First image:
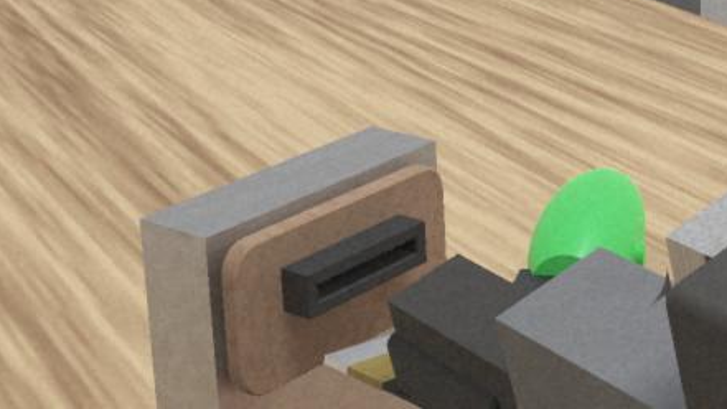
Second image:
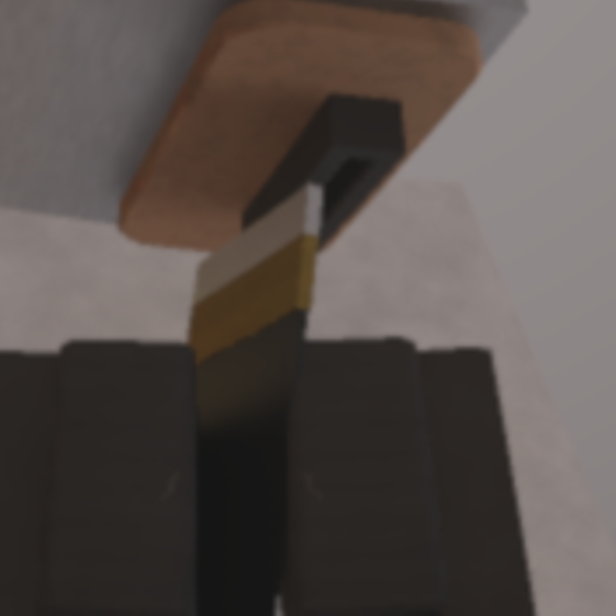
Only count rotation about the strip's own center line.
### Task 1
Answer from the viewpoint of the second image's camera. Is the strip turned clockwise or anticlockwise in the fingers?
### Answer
Clockwise
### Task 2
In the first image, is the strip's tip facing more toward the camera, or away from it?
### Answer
Away
